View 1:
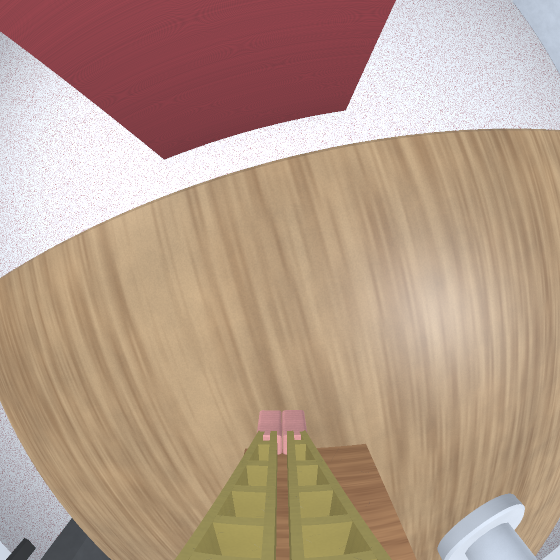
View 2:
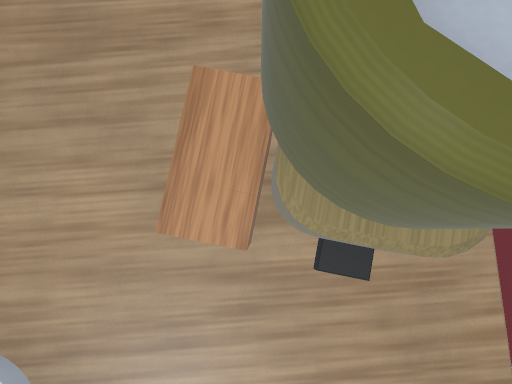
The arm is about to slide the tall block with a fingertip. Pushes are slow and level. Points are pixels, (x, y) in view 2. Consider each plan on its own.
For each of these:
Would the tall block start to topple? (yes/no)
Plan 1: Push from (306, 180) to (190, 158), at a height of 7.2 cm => yes
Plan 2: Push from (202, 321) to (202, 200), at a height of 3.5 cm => no
